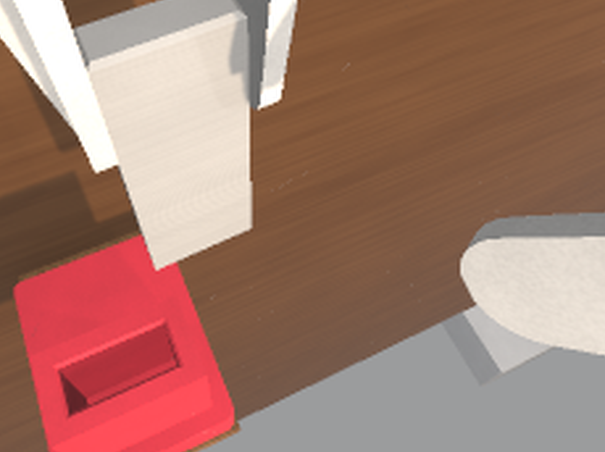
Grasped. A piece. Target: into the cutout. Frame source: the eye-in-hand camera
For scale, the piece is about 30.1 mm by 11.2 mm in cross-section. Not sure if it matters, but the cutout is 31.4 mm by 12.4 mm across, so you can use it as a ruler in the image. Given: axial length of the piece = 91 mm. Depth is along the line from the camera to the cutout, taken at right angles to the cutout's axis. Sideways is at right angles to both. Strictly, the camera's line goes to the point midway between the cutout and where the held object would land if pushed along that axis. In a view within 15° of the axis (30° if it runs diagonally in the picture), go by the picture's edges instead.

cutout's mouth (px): (118, 365)
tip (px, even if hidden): (197, 234)
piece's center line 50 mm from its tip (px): (180, 143)
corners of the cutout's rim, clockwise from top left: (57, 368), (163, 322), (178, 363), (68, 413)
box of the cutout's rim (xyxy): [57, 322, 178, 413]
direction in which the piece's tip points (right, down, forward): [0.02, 0.60, 0.80]
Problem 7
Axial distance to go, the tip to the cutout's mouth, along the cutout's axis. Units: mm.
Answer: Hard to tell from this far: about 4 to 24 mm. A closer look would help.
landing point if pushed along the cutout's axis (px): (199, 250)
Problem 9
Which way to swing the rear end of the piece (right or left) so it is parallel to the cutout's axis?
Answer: right
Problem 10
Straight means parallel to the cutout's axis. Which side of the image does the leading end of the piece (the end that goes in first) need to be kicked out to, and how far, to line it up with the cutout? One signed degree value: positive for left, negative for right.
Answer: 2°
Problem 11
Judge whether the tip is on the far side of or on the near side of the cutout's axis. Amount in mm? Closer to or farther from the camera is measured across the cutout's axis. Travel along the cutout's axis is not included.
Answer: far side, 24.7 mm
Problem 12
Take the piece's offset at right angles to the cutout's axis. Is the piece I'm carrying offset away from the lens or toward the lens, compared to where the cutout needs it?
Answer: It's offset away from the lens.
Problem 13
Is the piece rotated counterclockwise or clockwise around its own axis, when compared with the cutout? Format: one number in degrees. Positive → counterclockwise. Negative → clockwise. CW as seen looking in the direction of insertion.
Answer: 1
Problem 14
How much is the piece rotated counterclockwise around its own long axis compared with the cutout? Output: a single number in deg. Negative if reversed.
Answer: 1
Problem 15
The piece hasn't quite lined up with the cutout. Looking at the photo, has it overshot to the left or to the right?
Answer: It has overshot to the right.
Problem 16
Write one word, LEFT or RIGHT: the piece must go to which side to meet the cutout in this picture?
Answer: LEFT
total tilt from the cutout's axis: 2 degrees
